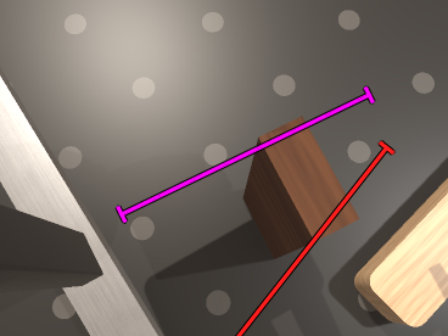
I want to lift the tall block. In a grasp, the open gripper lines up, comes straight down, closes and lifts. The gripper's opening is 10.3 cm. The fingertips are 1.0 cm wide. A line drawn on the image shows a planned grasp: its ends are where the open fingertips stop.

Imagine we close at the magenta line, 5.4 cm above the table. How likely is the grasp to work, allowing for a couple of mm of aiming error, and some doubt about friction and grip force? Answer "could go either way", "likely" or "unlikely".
unlikely
